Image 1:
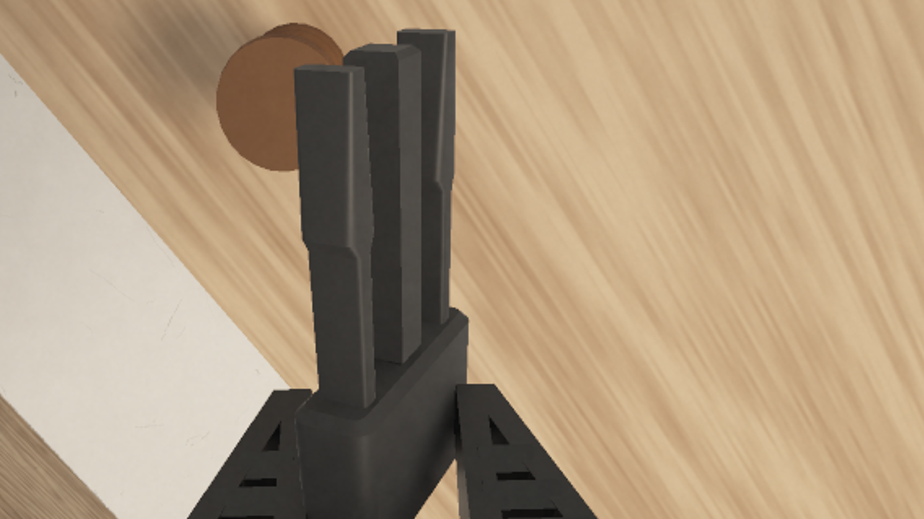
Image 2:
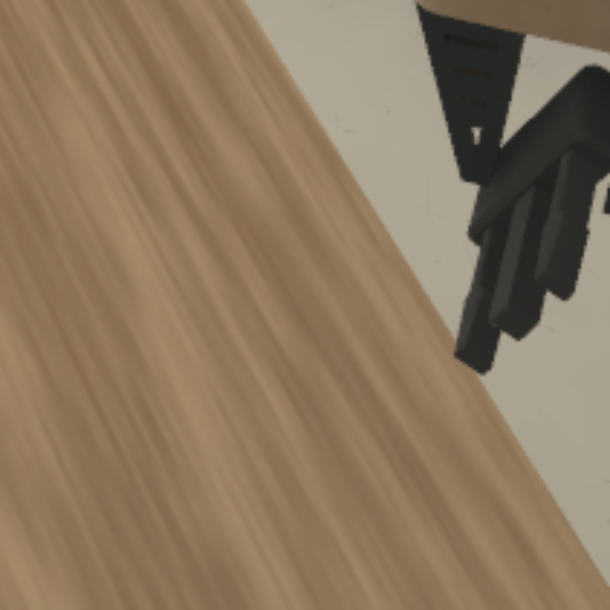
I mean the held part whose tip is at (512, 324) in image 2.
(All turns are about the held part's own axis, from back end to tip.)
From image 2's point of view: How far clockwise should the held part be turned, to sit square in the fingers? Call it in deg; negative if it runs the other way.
-27

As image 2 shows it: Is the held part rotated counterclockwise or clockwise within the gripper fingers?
Clockwise
